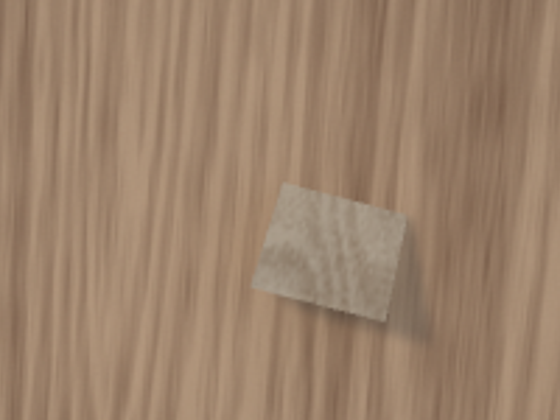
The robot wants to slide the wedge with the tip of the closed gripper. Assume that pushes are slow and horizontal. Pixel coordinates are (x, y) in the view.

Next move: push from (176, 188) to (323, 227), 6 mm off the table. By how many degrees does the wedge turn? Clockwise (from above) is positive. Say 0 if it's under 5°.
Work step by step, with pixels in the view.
In the view, it goes mostly right.
The center of mass is at (328, 263).
The push's line passes above the center of mass.
Pushing right, above the center of mass, turns it clockwise.
Answer: 27
